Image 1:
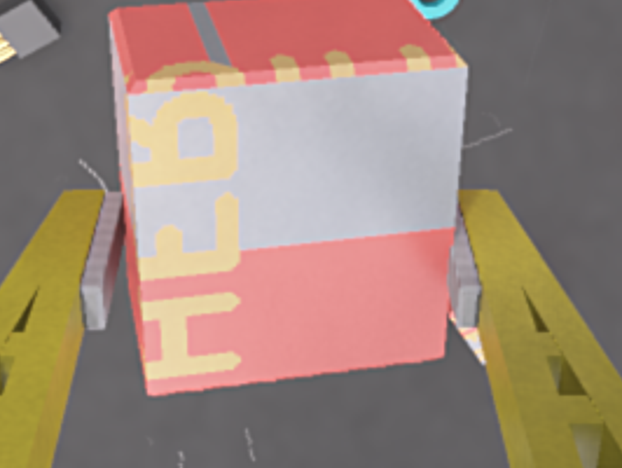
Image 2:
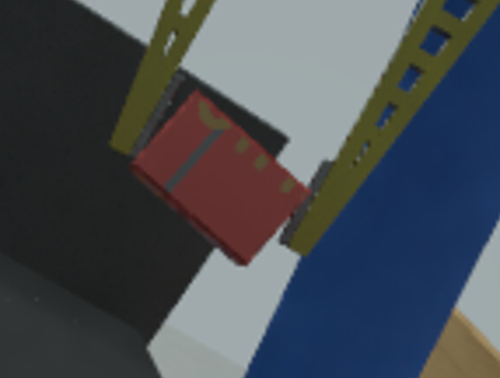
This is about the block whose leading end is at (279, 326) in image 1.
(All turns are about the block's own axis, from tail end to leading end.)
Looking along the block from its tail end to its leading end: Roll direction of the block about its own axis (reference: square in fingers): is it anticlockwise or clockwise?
anticlockwise
